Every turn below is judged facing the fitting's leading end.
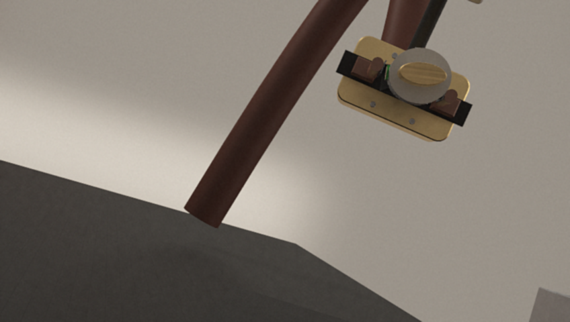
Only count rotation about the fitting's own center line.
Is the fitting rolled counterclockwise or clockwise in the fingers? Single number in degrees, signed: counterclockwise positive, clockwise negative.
16
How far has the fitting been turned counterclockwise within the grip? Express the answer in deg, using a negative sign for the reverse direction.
16
